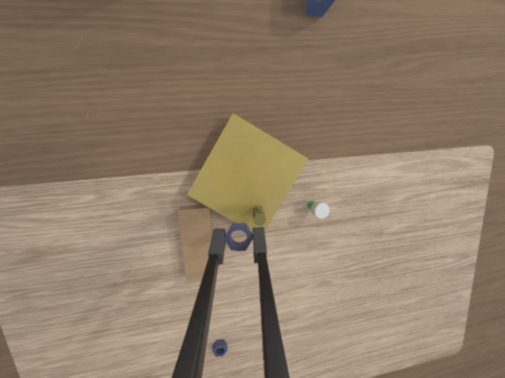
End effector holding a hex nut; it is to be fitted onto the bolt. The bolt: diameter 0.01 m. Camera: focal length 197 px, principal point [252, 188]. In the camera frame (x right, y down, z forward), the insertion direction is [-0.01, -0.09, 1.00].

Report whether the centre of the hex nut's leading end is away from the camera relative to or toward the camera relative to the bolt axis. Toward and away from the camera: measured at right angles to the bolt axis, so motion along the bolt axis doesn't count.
Away
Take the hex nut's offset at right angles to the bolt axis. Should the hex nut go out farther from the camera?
No
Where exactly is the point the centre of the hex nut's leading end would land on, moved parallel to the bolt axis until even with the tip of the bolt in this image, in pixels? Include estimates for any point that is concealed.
[240, 227]
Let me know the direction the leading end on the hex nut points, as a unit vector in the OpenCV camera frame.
[-0.01, -0.09, 1.00]
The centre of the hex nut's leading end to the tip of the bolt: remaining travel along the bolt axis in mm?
Unclear from nearly end-on: probably 7 to 23 mm. A side view would help.
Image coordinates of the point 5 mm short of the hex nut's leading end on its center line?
[238, 236]
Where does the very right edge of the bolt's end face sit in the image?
[265, 219]
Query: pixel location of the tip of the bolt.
[259, 219]
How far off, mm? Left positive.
14.4 mm
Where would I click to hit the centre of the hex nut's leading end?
[239, 234]
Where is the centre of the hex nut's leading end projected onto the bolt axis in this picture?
[260, 225]
